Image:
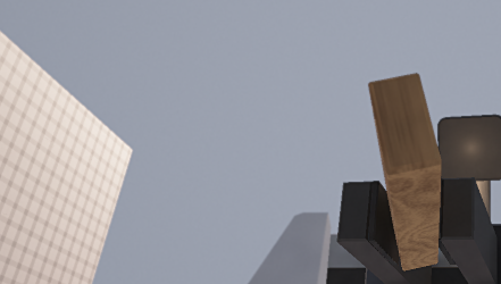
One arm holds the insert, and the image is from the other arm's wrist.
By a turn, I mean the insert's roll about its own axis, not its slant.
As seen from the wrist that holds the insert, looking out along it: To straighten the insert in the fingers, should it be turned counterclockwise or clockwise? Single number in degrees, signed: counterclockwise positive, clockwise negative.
15

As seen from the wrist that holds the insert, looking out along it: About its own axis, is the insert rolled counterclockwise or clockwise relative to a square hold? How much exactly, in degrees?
15° clockwise

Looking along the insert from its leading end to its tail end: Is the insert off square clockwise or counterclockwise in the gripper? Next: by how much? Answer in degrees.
15° counterclockwise

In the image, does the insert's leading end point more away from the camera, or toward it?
toward
